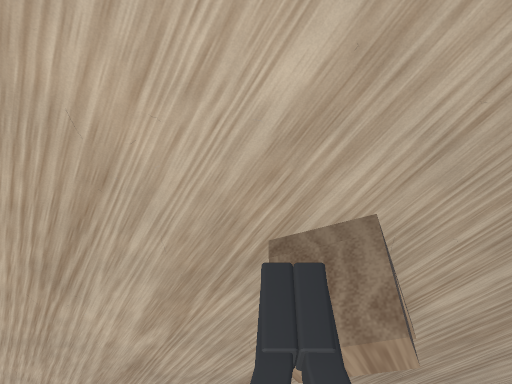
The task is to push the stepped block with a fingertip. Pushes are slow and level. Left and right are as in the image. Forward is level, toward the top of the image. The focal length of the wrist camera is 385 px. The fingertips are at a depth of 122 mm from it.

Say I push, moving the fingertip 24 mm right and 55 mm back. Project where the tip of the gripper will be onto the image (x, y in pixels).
[339, 343]

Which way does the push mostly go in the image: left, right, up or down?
down

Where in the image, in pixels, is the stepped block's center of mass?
[346, 302]

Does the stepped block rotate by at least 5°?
No

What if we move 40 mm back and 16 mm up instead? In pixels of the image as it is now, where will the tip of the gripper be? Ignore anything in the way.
[286, 370]

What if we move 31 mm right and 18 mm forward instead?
[406, 242]

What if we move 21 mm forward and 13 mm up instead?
[300, 277]

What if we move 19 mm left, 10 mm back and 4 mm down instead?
[233, 281]

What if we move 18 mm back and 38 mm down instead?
[283, 217]

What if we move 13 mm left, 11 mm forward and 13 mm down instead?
[251, 221]
